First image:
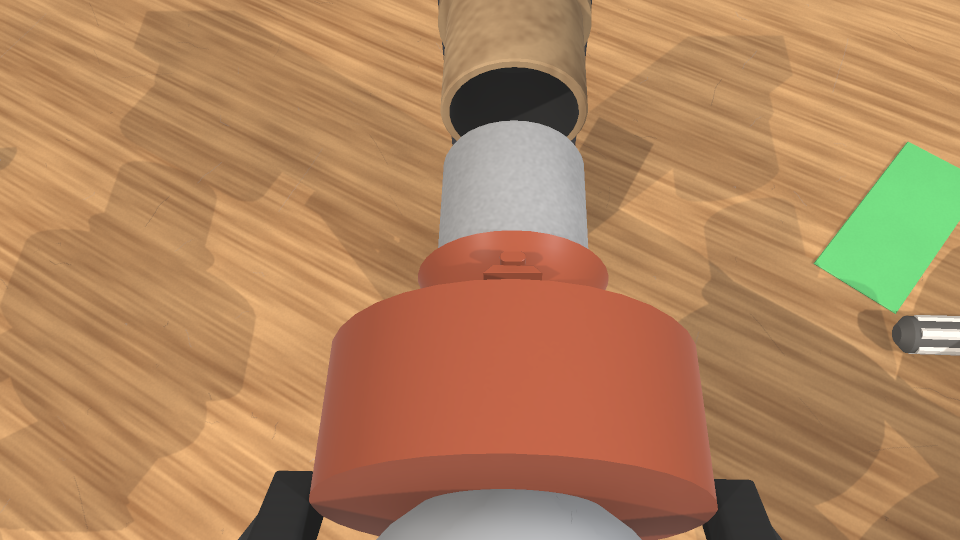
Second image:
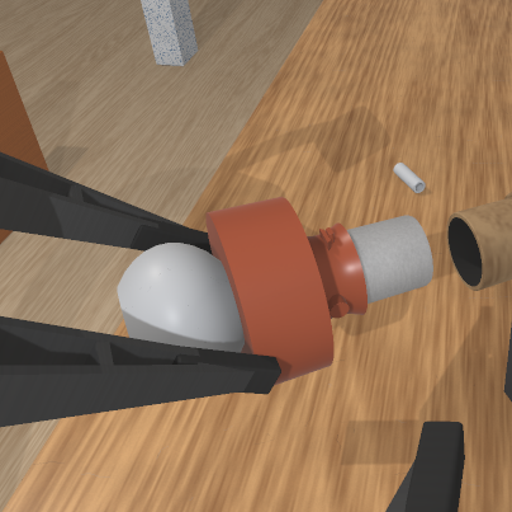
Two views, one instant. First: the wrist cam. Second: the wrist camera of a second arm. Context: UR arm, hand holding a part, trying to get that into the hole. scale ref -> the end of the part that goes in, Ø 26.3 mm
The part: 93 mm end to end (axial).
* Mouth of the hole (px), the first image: (513, 114)
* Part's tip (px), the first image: (513, 165)
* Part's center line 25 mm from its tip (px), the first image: (512, 280)
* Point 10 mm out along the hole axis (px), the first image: (513, 152)
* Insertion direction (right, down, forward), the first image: [0.03, -0.86, 0.50]
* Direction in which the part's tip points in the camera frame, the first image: [0.03, -0.86, 0.51]
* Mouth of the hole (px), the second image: (464, 252)
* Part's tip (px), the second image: (417, 249)
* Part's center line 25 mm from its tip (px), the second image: (351, 268)
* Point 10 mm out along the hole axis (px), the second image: (440, 259)
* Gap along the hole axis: 19.3 mm
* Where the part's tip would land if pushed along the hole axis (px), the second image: (465, 236)
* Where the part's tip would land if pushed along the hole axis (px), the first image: (514, 89)

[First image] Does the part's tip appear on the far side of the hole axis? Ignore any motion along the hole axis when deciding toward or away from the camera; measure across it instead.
No

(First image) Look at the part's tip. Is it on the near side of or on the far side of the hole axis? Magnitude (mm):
7.4 mm to the near side
